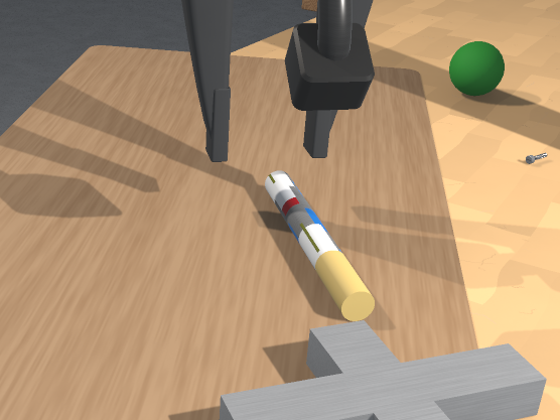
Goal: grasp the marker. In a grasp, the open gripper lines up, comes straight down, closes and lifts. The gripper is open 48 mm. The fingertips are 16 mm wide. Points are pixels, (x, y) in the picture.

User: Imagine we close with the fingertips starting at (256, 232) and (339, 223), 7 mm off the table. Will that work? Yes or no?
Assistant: Yes
